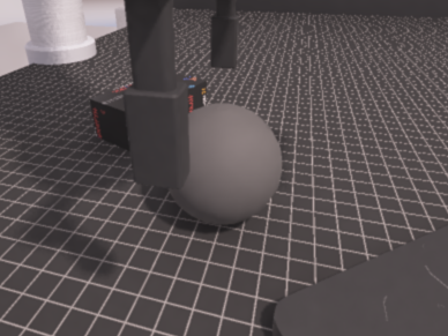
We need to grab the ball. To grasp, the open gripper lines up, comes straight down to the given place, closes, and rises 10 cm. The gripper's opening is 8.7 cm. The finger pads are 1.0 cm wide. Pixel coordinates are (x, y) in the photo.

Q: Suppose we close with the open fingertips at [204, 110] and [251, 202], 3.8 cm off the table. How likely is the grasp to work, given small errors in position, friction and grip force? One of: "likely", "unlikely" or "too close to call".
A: too close to call
